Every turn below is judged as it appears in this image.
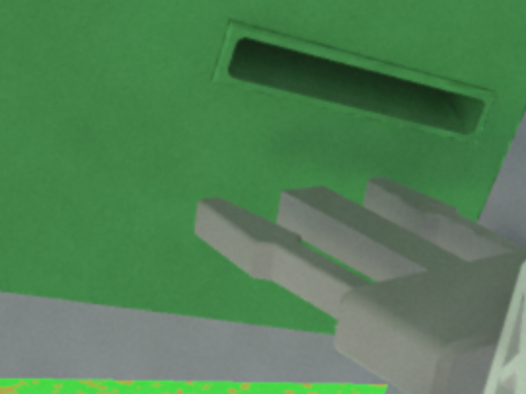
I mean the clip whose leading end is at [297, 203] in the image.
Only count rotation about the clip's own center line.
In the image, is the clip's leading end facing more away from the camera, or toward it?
Away

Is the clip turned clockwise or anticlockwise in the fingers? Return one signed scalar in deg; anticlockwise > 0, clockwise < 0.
+8

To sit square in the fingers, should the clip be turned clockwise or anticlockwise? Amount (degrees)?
8° clockwise
